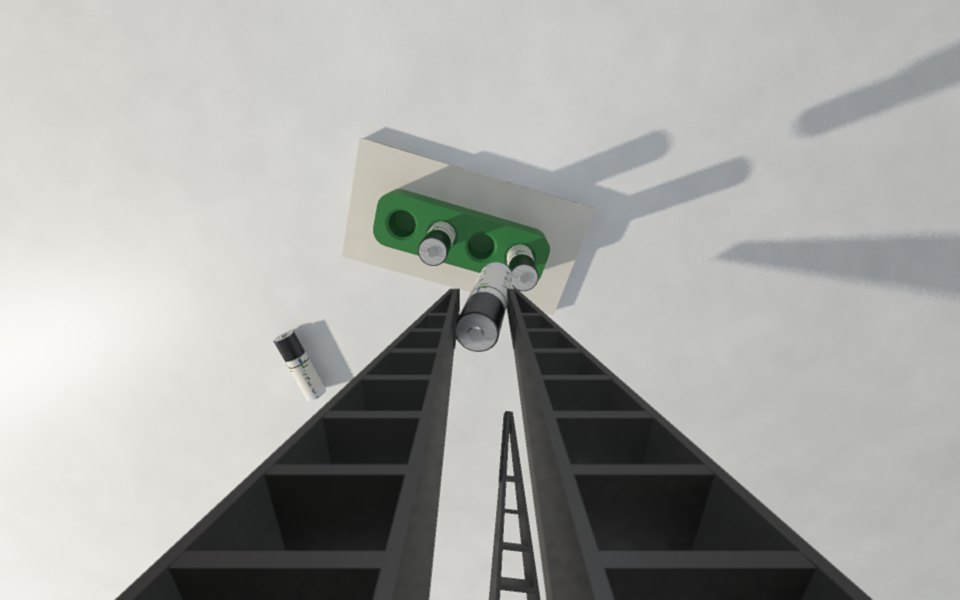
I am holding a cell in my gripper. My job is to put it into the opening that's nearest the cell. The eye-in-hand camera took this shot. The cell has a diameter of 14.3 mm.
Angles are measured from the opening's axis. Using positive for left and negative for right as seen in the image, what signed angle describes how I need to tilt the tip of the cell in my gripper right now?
7°

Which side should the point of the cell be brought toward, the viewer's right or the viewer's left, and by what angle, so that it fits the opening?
The viewer's left, 7°

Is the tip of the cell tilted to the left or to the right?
The tip is tilted to the right.

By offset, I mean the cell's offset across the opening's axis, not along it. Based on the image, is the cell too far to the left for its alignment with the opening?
No

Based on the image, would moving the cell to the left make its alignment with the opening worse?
No
